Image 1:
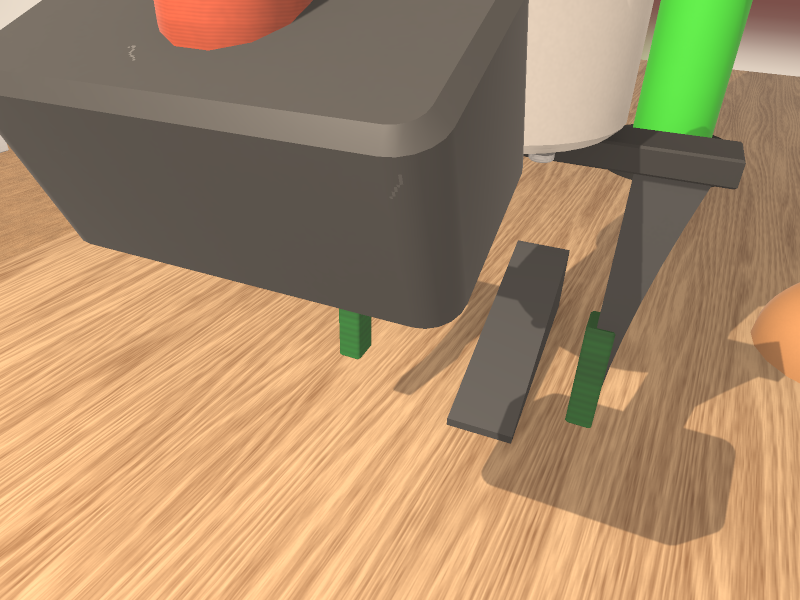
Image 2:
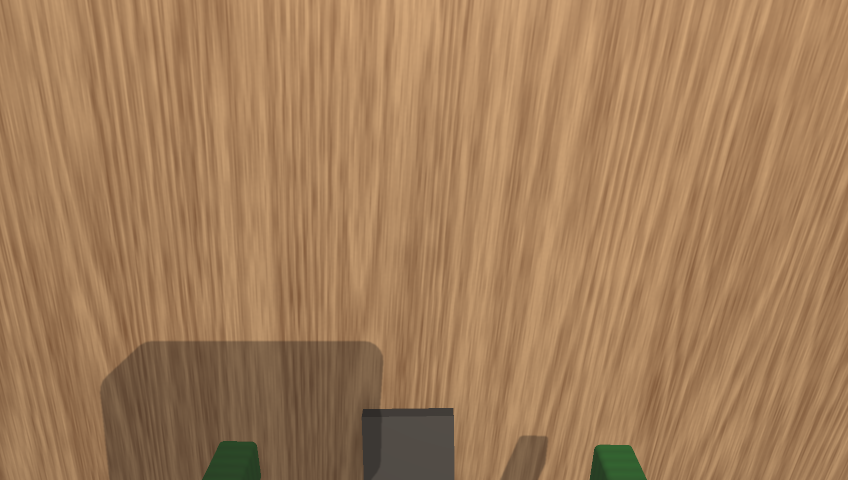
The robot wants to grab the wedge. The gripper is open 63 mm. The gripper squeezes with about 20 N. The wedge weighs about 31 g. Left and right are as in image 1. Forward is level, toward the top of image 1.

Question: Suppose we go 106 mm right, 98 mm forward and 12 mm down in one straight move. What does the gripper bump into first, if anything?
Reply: The wedge
